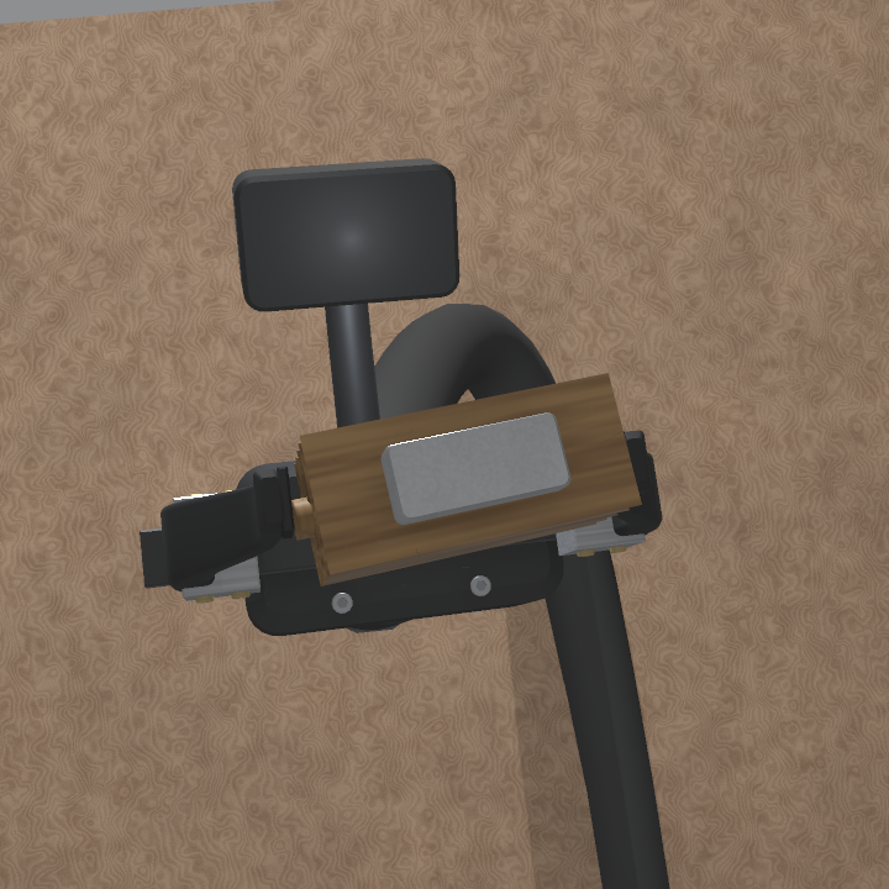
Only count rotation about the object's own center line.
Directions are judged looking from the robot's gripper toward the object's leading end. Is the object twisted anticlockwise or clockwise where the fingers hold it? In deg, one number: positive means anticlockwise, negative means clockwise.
-6

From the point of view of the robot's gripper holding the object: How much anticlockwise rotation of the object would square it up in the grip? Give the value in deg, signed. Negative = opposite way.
6
